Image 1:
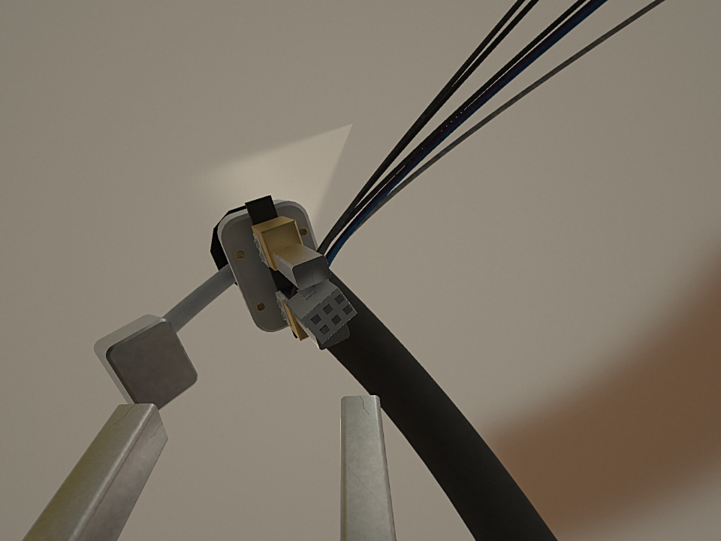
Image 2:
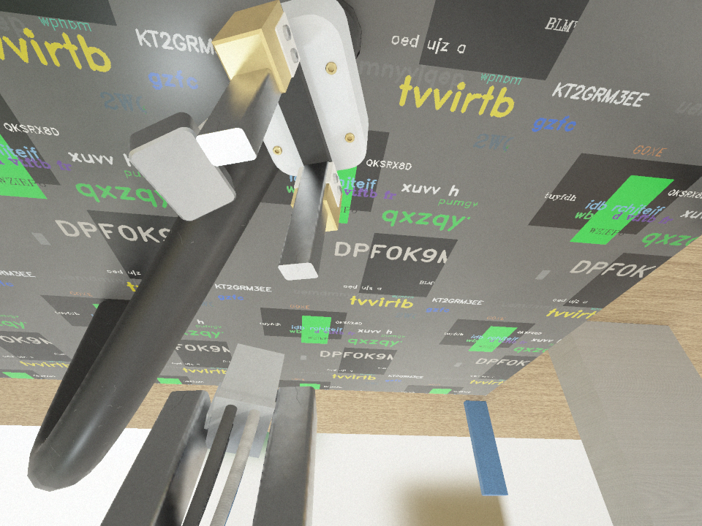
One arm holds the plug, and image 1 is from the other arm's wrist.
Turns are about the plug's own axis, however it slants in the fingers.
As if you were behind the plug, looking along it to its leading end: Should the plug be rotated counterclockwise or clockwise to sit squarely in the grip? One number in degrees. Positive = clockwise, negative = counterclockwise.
-18.6

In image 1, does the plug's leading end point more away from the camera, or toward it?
toward
